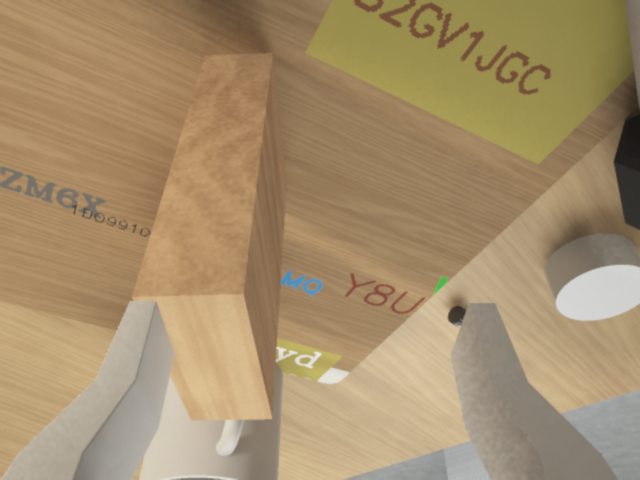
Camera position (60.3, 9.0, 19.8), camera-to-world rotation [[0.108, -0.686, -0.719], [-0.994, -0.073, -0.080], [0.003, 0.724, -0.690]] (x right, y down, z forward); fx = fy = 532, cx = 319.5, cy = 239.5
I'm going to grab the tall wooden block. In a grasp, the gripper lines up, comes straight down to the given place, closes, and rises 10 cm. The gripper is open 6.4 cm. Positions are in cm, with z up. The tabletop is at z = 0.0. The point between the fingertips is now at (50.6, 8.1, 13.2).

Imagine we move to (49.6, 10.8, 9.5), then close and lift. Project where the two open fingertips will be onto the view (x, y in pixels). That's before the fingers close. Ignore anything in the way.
(96, 230) and (328, 231)

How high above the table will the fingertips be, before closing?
9.5 cm

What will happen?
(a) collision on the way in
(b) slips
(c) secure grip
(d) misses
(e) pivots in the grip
c

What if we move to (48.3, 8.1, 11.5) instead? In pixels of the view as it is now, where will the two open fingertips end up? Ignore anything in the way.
(187, 325) and (422, 326)

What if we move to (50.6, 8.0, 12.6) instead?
(174, 307) and (457, 309)

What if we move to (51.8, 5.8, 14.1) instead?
(270, 338) and (600, 340)

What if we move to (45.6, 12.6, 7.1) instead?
(86, 255) and (265, 257)

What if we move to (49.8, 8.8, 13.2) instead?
(140, 347) and (420, 349)

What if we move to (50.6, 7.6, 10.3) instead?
(208, 233) and (457, 235)
